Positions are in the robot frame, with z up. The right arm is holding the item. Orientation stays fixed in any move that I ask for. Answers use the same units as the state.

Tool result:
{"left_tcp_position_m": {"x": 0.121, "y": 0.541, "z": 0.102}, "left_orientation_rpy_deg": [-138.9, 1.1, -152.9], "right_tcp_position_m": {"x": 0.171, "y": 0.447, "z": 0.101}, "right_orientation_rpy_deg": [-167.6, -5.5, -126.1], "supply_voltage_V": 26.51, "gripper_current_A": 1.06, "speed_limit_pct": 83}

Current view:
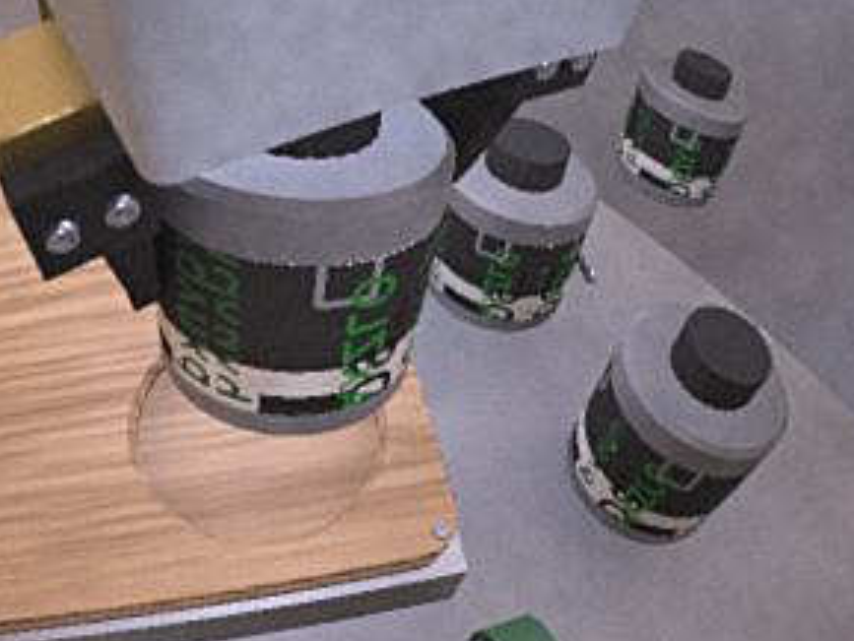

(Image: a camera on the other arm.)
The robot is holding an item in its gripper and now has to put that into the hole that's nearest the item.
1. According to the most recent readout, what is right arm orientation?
[-167.6, -5.5, -126.1]
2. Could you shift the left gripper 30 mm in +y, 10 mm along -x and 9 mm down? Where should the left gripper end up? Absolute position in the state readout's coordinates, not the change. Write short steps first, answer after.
Now at {"x": 0.121, "y": 0.541, "z": 0.102}
Move by {"x": -0.010, "y": 0.030, "z": -0.009}
x: 0.121 - 0.010 = 0.111
y: 0.541 + 0.030 = 0.571
z: 0.102 - 0.009 = 0.093
Answer: {"x": 0.111, "y": 0.571, "z": 0.093}
